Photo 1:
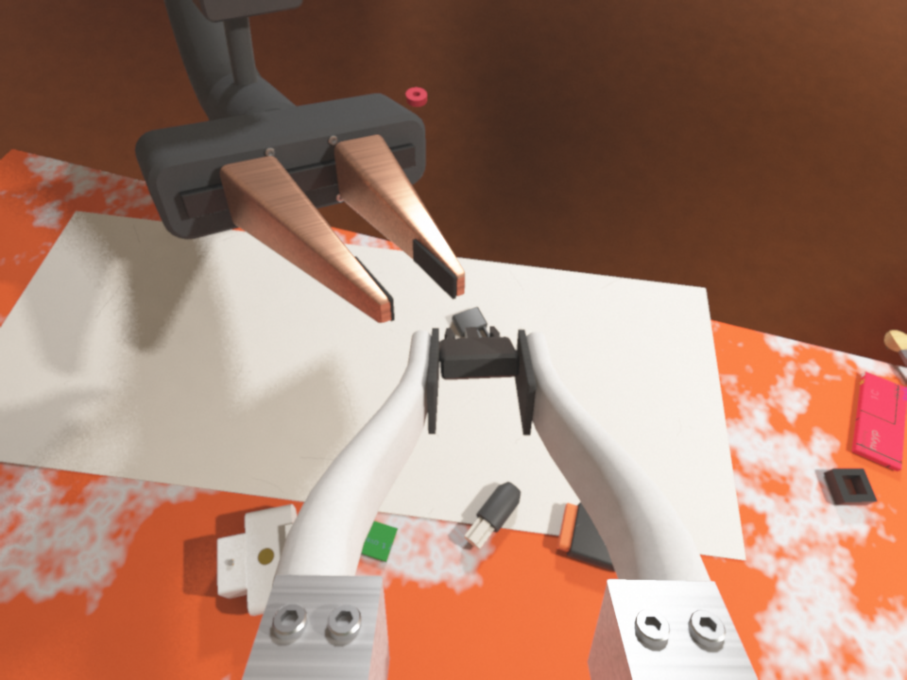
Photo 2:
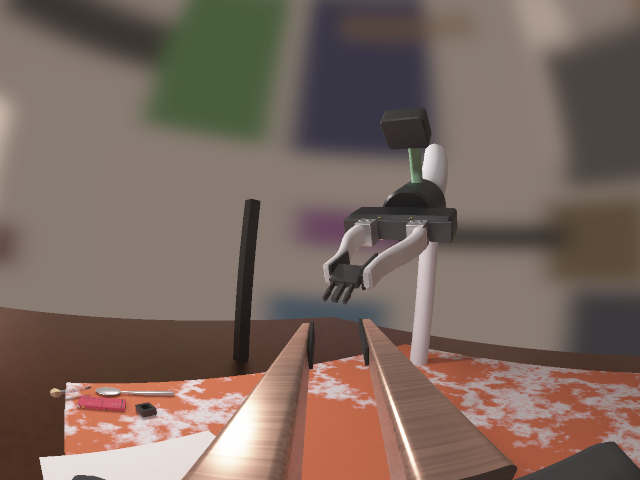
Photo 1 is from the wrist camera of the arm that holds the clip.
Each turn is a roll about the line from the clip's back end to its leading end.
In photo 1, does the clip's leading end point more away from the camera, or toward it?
Away

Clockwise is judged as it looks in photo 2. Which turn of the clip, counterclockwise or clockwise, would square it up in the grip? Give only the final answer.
Counterclockwise

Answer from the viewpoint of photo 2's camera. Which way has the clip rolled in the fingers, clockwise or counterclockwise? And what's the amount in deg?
Clockwise, 2.3°

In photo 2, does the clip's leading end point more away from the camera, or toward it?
Toward

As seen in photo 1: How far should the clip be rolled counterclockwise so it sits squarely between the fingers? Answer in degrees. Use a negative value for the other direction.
-2.3
